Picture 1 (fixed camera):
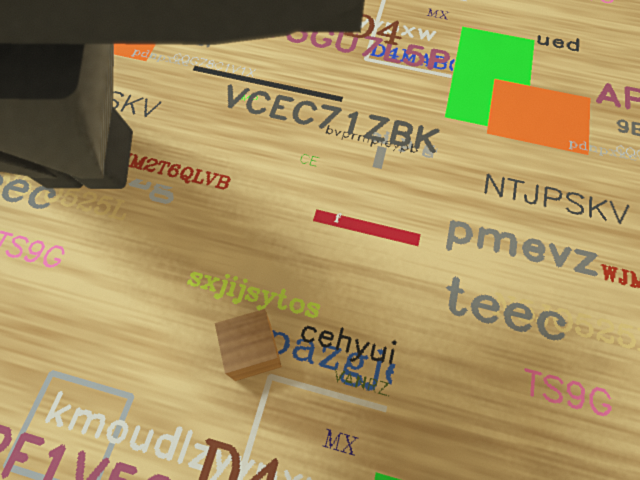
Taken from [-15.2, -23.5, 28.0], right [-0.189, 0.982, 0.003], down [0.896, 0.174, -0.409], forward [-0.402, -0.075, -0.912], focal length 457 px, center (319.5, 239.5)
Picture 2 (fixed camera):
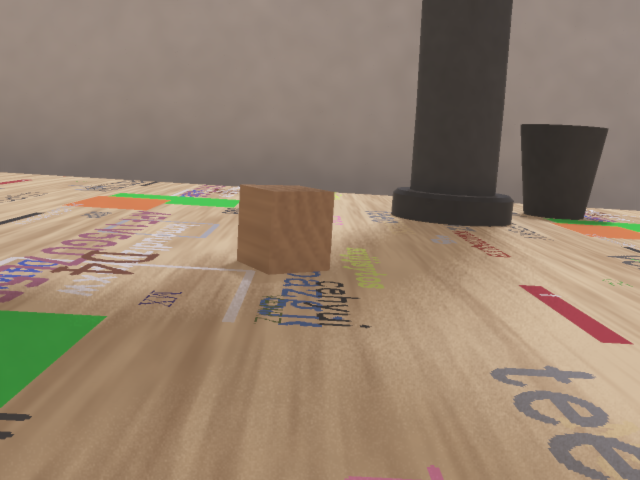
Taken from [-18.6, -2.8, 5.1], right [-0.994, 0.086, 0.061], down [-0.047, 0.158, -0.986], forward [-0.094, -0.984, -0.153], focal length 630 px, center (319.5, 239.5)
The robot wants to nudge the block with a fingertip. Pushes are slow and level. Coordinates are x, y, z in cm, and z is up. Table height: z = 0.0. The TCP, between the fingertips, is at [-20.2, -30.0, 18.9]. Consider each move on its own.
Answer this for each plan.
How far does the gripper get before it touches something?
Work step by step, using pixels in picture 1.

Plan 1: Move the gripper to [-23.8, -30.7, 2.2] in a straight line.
Path of the gripper's tip: [89, 158] to [229, 266]
Height above the table: 18.9 cm to 2.2 cm
Nothing is in the way.
Answer: All the way

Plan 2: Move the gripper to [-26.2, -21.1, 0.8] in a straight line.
Path of the gripper's tip: [89, 158] to [389, 267]
Height above the table: 18.9 cm to 0.8 cm
Nothing is in the way.
Answer: All the way
